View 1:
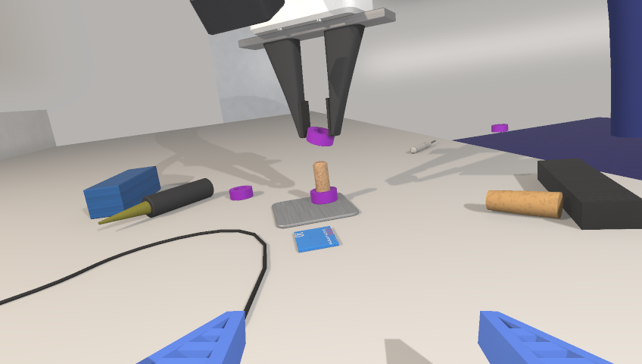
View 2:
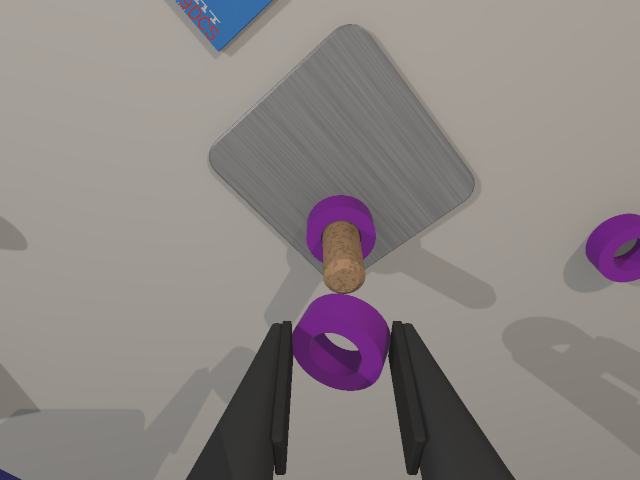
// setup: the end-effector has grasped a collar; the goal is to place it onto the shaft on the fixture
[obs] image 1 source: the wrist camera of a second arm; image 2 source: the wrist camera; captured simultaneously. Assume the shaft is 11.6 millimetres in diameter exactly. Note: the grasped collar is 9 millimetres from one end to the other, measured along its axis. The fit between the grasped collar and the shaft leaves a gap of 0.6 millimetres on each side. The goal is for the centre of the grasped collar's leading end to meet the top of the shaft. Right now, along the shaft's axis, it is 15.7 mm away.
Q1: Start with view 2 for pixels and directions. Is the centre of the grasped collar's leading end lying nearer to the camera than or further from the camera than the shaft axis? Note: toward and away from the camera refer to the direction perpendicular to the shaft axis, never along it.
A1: further
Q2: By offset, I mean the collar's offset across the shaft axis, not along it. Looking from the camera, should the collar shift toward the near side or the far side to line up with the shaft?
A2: Near side
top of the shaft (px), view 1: (319, 162)
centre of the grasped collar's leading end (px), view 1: (319, 141)
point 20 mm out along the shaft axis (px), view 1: (316, 137)
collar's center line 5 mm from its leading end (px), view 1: (320, 135)
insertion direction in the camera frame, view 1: [0.13, 0.97, 0.22]
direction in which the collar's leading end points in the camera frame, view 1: [-0.18, 0.90, 0.39]
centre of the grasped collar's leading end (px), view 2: (346, 330)
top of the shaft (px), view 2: (344, 280)
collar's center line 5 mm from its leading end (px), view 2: (340, 343)
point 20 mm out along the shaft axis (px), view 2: (349, 331)
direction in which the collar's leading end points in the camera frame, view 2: [0.35, -0.47, 0.81]
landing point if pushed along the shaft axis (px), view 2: (343, 291)
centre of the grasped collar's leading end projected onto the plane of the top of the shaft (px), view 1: (322, 161)
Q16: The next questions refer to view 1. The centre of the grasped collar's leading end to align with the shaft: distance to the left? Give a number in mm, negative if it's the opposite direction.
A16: 2.0
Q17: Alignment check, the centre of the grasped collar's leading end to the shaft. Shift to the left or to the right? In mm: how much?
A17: left, 2.0 mm
